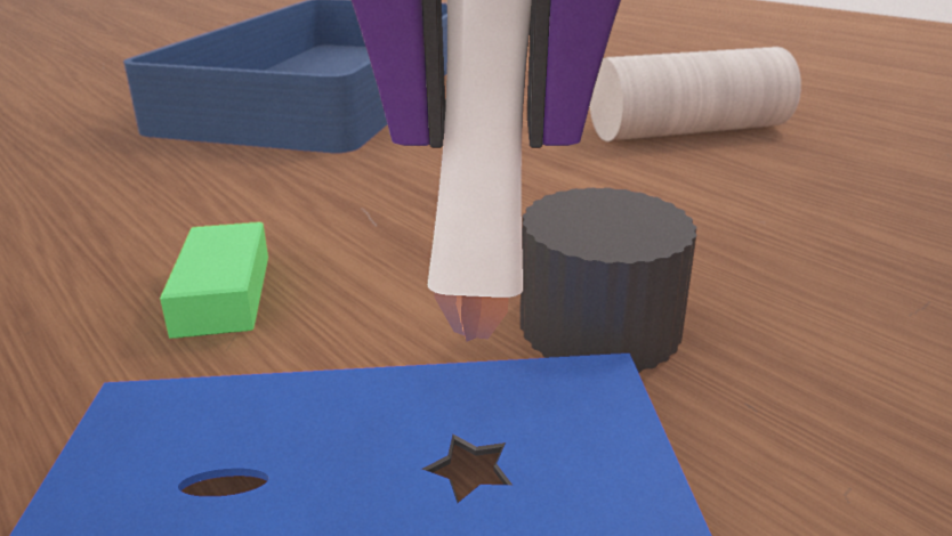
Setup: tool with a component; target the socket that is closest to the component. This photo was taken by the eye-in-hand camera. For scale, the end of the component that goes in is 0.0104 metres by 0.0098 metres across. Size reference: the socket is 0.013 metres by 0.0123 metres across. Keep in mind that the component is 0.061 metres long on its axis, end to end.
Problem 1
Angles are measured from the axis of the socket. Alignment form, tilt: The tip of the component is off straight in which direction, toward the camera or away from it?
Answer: The tip is off straight by 5° toward the camera.
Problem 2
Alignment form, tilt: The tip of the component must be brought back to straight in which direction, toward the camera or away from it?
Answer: The tip must be brought back 5° away from the camera.
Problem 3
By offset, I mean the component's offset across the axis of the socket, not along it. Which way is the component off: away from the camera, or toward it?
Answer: toward
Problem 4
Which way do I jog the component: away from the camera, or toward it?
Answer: away
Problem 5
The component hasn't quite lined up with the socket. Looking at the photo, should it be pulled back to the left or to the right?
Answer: It should be pulled back to the left.
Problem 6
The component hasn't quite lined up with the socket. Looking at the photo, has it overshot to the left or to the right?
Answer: It has overshot to the right.
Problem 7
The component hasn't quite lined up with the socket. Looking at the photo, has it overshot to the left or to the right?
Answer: It has overshot to the right.
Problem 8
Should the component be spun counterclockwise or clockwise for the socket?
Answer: Counterclockwise
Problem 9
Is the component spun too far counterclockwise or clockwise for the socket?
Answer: Clockwise
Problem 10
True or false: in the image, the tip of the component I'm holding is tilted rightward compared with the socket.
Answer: False
